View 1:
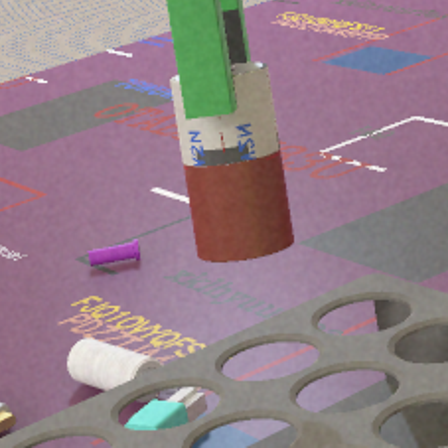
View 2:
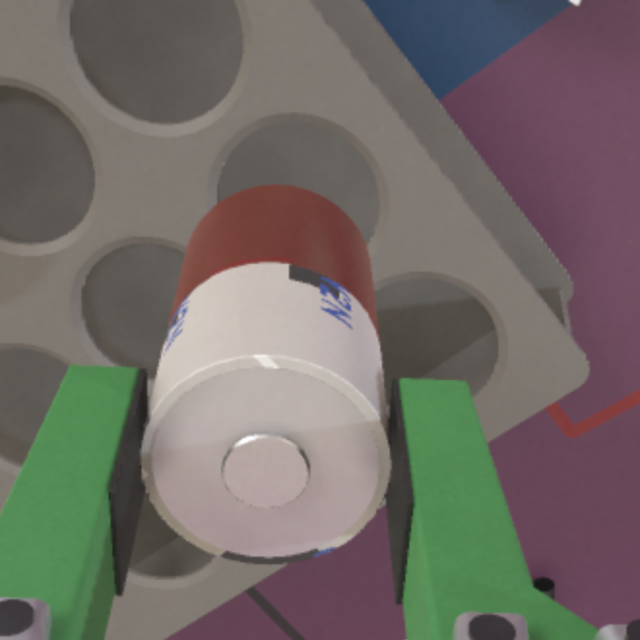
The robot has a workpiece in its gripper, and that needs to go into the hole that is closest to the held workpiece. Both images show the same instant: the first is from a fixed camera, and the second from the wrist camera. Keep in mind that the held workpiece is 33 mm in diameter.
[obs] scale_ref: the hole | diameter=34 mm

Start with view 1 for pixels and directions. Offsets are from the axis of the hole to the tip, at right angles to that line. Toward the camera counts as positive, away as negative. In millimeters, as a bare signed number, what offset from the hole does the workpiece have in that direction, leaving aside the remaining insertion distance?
-1.6
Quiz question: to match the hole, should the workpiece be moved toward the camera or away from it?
Toward it
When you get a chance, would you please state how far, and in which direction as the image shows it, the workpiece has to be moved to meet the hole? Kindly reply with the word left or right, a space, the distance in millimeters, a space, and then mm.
right 1.6 mm
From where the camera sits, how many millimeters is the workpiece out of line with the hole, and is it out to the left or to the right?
1.6 mm, to the left
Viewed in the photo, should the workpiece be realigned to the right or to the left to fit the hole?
Right
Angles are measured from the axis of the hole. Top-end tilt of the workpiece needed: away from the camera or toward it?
The top end needs tilting 6° toward the camera.
